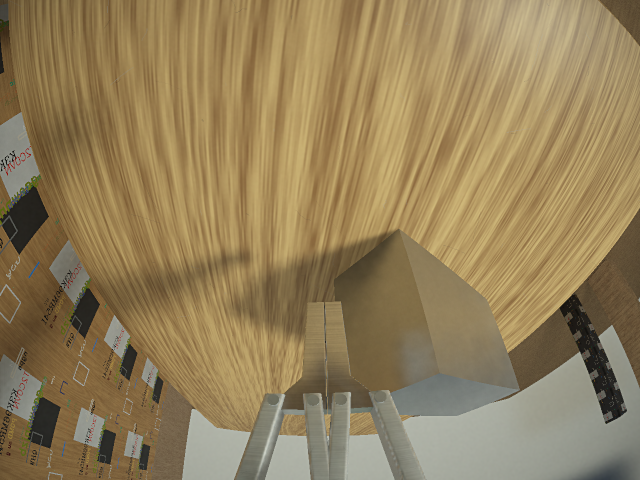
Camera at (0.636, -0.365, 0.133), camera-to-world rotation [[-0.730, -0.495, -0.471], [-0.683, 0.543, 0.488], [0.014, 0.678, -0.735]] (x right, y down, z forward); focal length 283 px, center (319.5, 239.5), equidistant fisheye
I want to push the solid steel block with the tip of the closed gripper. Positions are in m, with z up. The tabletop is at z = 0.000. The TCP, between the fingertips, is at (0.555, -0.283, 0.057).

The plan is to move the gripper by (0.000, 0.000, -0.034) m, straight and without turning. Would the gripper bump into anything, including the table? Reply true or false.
false

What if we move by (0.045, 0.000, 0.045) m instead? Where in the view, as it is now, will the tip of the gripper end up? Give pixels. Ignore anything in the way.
(224, 369)

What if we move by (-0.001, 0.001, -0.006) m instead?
(324, 299)

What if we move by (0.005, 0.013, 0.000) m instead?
(299, 314)

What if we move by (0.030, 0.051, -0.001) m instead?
(221, 321)

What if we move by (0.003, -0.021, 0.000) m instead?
(354, 285)

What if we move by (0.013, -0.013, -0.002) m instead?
(323, 280)

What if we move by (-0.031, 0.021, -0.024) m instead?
(335, 308)

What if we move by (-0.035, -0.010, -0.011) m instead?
(381, 306)
